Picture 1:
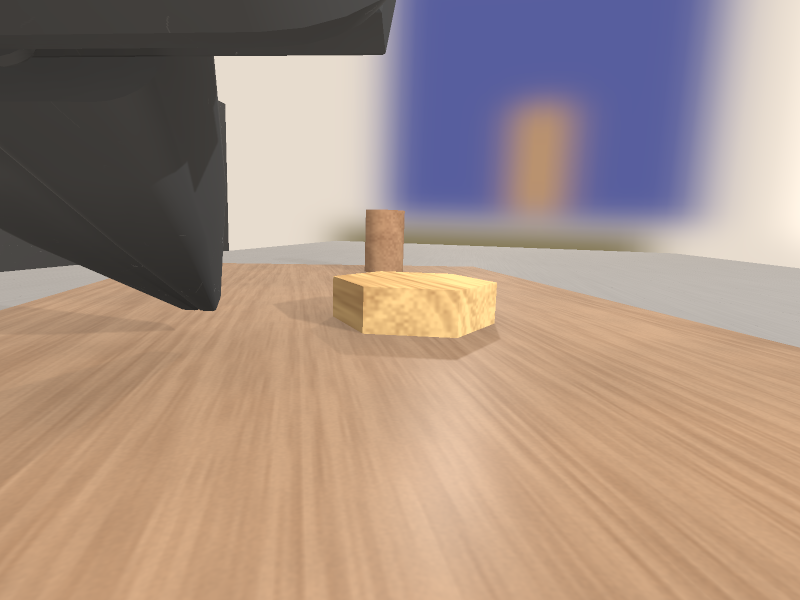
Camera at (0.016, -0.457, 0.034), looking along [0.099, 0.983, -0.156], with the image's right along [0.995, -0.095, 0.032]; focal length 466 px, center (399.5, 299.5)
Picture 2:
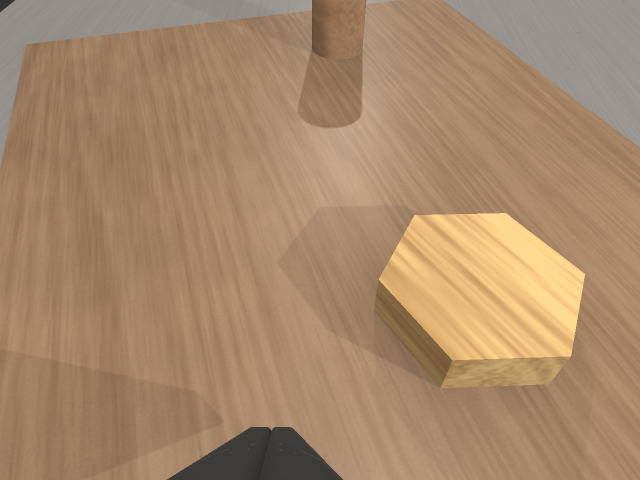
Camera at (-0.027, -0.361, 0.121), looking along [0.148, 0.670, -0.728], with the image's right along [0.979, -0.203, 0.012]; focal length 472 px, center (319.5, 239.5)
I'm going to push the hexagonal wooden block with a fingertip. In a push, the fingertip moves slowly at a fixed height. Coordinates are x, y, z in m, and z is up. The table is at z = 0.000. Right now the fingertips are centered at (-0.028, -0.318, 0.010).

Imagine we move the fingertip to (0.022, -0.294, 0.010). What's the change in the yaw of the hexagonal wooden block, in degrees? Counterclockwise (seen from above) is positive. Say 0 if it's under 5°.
0

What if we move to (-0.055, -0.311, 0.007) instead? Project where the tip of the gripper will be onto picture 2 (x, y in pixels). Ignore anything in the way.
(157, 433)
